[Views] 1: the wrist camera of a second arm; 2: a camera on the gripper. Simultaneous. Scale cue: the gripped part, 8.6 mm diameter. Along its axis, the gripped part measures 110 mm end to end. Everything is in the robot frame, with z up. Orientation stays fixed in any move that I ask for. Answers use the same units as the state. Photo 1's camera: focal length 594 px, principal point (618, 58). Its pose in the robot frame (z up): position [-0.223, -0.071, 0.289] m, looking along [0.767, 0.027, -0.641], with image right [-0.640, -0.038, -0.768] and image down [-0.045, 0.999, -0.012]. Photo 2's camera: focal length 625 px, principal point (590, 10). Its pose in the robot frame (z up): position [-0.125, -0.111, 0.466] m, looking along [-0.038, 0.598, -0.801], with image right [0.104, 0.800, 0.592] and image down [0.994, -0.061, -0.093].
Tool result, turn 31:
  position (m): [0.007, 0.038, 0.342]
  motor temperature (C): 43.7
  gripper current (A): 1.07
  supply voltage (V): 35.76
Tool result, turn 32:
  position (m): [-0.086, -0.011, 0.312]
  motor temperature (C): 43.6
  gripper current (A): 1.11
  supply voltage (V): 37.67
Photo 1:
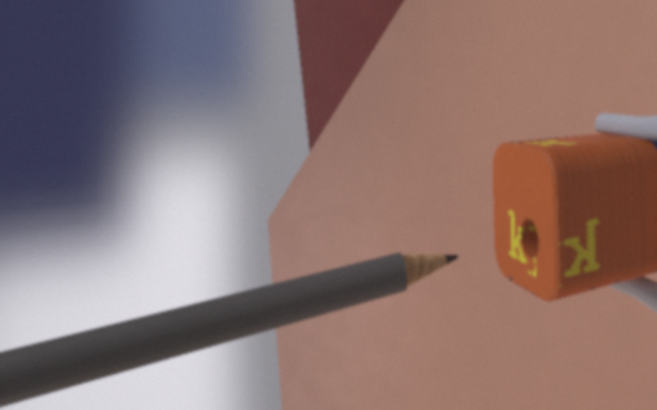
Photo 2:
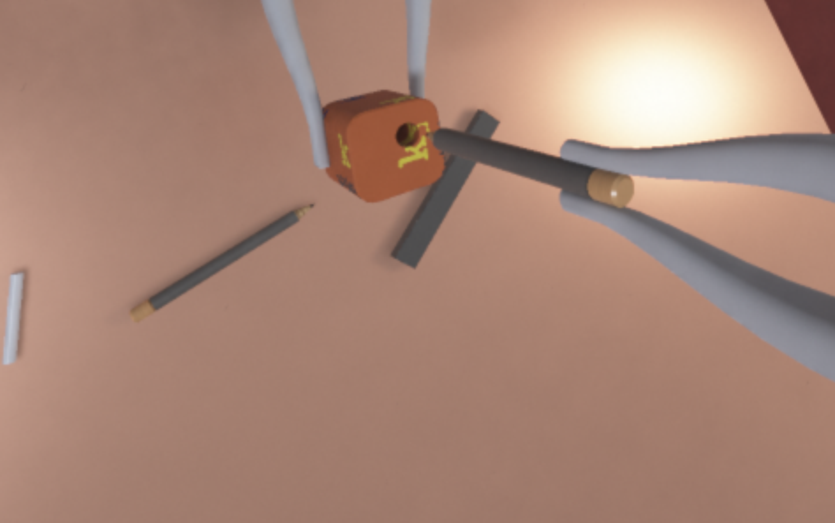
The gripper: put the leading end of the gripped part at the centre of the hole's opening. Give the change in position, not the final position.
[0.002, 0.000, -0.021]
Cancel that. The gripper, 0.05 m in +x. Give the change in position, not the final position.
[0.050, 0.000, 0.000]
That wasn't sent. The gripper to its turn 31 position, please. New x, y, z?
[0.007, 0.038, 0.342]
